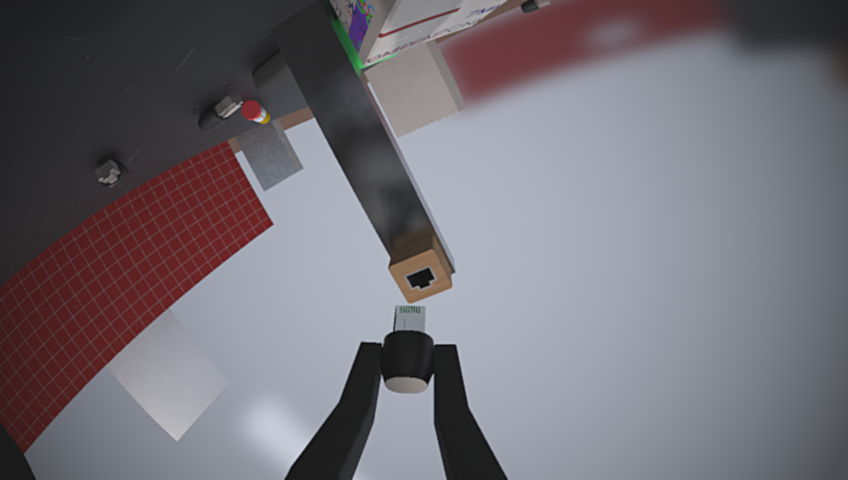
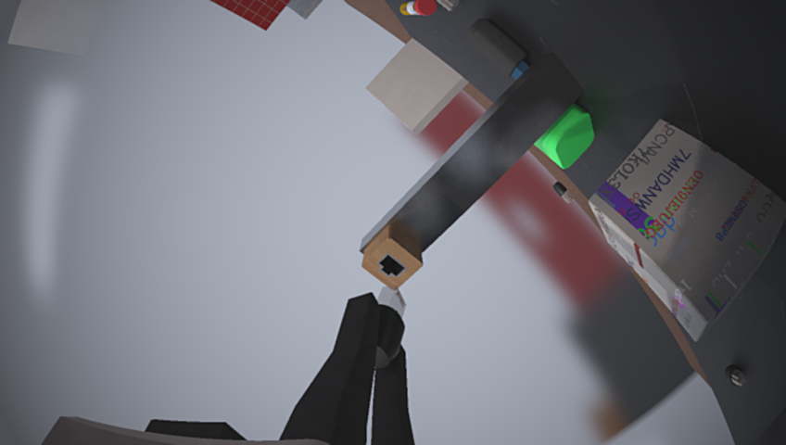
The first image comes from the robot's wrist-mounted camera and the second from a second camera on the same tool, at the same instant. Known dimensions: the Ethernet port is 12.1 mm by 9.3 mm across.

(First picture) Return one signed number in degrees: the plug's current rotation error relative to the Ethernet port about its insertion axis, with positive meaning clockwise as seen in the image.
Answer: 26
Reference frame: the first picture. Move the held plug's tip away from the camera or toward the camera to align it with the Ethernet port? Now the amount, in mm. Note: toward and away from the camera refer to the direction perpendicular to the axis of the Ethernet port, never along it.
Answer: away, 3 mm
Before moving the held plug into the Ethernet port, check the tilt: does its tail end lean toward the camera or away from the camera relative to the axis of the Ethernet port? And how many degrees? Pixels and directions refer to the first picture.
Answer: away, 14°
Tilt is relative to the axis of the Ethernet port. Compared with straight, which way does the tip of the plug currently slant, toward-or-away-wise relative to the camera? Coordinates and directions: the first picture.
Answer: Toward the camera
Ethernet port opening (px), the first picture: (420, 277)
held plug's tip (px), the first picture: (410, 310)
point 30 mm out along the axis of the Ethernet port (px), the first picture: (418, 314)
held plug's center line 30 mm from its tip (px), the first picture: (406, 376)
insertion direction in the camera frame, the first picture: [0.02, -0.39, 0.92]
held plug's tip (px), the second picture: (394, 295)
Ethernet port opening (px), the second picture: (392, 265)
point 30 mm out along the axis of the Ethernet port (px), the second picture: (390, 300)
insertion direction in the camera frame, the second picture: [0.02, -0.39, 0.92]
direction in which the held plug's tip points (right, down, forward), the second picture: [0.24, -0.46, 0.86]
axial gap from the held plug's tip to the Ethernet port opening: 32 mm
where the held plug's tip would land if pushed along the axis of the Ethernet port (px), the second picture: (395, 259)
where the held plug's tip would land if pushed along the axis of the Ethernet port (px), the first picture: (414, 272)
